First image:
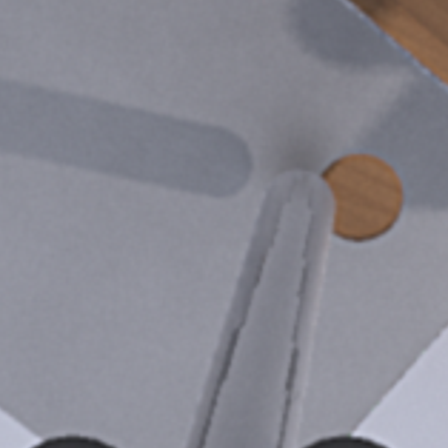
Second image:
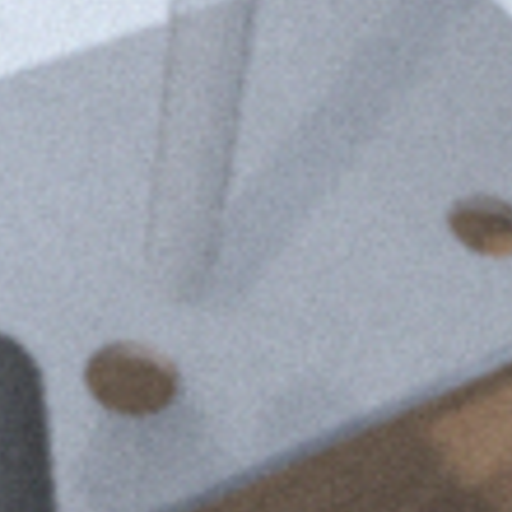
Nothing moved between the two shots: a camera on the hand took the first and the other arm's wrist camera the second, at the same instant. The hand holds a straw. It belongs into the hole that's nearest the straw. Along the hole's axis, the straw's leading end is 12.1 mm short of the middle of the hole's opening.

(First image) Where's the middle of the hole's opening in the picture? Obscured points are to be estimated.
(358, 198)
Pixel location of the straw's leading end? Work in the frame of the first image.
(298, 206)
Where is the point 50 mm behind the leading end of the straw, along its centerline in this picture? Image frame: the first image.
(266, 337)
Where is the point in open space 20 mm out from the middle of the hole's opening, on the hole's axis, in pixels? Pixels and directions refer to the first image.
(360, 235)
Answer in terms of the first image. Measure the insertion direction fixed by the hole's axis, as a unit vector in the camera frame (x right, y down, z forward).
[0.00, -0.38, 0.93]
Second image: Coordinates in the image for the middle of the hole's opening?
(132, 377)
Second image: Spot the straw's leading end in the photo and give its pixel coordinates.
(176, 273)
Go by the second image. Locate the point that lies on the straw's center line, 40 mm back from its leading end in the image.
(212, 12)
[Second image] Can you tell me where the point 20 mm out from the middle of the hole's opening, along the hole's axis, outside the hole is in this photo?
(149, 271)
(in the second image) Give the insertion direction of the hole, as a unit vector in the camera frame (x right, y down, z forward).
[-0.04, 0.62, 0.79]
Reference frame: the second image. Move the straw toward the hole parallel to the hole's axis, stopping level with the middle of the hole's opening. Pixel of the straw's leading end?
(164, 337)
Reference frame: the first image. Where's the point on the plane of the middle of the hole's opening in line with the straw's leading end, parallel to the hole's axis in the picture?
(300, 185)
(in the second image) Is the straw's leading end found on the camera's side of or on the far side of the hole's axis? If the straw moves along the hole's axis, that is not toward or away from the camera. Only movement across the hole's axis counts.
Far side
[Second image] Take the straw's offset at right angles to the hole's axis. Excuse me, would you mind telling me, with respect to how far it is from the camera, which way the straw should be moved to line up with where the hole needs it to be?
Nearer the camera
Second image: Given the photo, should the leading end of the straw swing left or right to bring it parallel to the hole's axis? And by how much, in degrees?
Left, 1°
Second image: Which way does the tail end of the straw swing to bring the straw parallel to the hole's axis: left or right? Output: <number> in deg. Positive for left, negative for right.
-1
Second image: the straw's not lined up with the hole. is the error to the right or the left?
to the right
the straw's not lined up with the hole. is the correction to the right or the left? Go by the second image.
to the left
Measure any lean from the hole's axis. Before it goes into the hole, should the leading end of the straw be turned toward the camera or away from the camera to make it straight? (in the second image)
away
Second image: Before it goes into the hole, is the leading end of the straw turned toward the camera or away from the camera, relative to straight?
toward
